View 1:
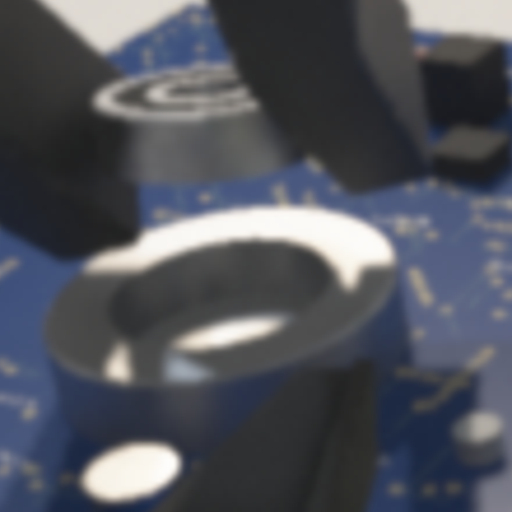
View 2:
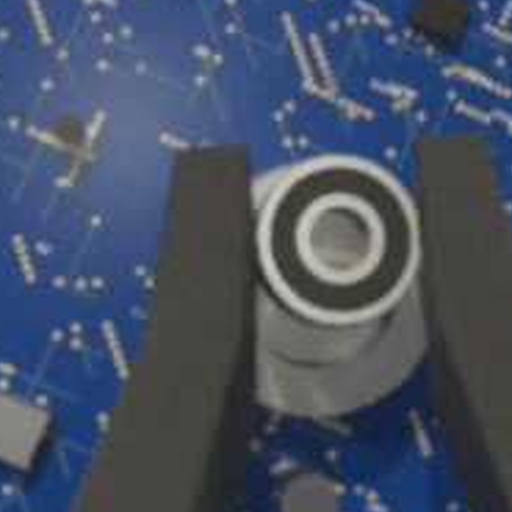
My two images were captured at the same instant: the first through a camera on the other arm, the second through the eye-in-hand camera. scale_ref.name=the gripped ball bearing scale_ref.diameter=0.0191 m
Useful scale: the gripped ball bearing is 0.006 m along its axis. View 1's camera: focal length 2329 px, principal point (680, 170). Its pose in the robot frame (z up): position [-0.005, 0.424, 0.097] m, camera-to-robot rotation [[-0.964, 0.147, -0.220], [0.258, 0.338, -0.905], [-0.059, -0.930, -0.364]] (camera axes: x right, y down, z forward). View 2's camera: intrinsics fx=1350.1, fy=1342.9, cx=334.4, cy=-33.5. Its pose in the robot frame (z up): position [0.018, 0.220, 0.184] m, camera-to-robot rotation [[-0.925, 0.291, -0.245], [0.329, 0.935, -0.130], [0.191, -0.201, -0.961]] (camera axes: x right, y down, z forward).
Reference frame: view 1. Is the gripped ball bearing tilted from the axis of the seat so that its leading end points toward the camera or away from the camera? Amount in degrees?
Toward, 10 degrees

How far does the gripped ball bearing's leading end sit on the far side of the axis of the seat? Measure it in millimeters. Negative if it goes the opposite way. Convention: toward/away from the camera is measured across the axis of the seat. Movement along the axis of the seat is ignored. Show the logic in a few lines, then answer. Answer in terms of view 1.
Leading end at (212, 155), seat at (220, 289)
Gap along the axis ≈ 10.0 mm
Pushed straight in, it lands at (233, 255)
Its miss has a component of 30.3 px away from the camera
Scale that way ≈ 5.09 px/mm
Offset = 30.3 / 5.09 = 6.0 mm
Answer: 6.0

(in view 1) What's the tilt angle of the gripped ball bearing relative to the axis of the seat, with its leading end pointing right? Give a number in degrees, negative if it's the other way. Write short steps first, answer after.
Leading end at (212, 155)
10 mm back along its center line: (200, 43)
If it were straight, that would be at (190, 50)
The difference has a component of 11.7 px right
At about 11.87 px/mm, that's 11.7 / 11.87 = 1.0 mm
Its back end leans asin(1.0 / 10) = 6° that way, so its leading end points left
Answer: -6

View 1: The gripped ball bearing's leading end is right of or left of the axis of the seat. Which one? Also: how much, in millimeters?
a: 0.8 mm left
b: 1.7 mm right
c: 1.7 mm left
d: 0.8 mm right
b
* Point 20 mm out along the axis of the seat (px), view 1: (175, 79)
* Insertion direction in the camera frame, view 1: [0.10, 0.89, 0.44]
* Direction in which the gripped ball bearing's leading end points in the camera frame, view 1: [0.05, 0.96, 0.26]
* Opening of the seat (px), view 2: (320, 288)
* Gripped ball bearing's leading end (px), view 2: (331, 244)
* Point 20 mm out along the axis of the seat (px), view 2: (347, 309)
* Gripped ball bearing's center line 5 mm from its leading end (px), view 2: (339, 239)
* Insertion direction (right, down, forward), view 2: [-0.15, 0.12, 0.98]
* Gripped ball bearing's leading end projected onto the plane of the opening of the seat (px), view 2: (318, 237)
